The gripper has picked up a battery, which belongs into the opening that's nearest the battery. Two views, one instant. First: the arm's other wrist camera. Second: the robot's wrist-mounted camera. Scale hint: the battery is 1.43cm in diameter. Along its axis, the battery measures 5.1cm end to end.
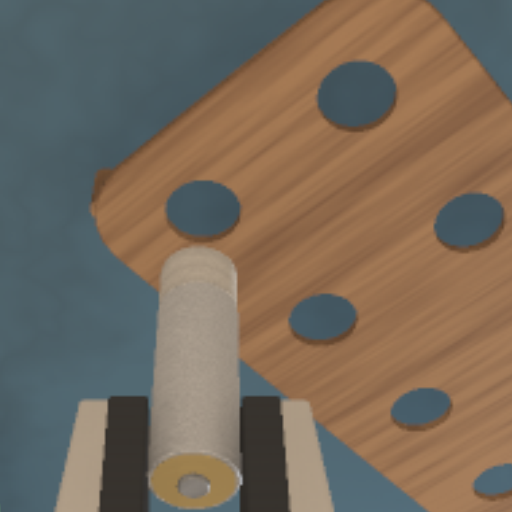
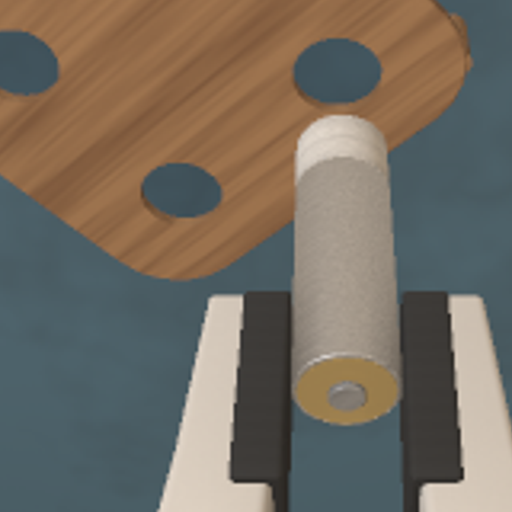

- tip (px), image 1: [198, 275]
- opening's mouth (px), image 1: [202, 212]
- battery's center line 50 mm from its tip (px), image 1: [193, 482]
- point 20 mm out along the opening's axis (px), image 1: [203, 272]
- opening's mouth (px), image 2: [337, 75]
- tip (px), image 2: [341, 149]
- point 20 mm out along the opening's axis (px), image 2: [336, 147]
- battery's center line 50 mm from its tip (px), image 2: [347, 392]
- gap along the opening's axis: 20.7 mm
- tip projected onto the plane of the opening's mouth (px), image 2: [342, 75]
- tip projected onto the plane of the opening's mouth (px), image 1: [199, 212]

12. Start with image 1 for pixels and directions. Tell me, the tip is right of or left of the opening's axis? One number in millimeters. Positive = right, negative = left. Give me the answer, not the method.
-0.8

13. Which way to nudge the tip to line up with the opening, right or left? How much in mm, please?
right, 0.8 mm

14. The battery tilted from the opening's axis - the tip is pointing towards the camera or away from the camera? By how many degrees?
0°

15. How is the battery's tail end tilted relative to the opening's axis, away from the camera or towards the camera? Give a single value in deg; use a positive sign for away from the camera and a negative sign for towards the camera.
0

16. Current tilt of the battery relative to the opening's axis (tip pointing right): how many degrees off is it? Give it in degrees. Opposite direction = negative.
+1
